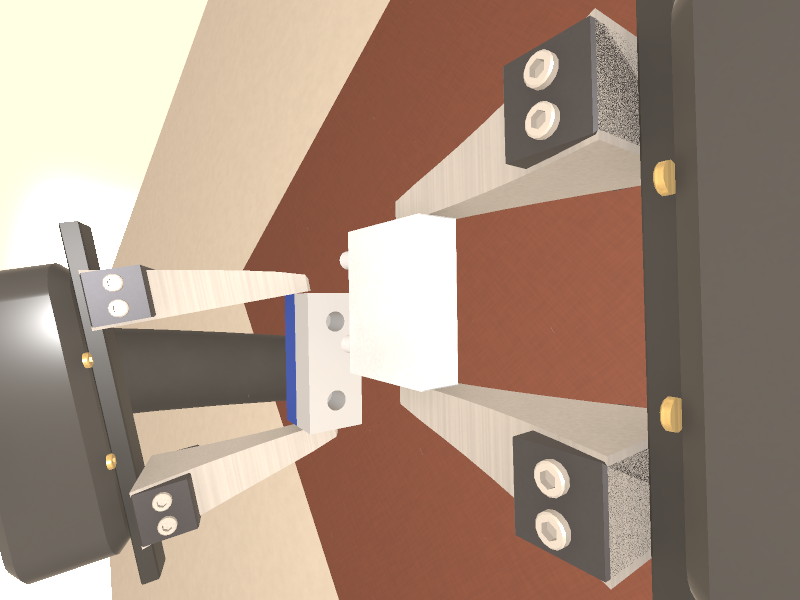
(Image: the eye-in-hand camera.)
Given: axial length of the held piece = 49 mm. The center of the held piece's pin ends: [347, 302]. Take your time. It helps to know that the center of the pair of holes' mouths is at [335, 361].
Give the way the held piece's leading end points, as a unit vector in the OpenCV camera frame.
[-0.59, 0.00, 0.81]
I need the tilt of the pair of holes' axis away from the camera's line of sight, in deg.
27 degrees
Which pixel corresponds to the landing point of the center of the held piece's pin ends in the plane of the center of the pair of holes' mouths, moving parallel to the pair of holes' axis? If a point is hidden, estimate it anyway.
[336, 302]
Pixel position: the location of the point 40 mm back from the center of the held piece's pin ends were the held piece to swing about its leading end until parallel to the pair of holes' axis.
[414, 302]
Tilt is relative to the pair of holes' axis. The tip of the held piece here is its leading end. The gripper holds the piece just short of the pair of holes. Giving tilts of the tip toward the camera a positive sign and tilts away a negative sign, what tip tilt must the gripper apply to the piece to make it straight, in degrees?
-2°
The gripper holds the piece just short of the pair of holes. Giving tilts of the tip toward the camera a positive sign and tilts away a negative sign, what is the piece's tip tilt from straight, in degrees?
+2°
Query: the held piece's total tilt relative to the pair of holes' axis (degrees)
2 degrees
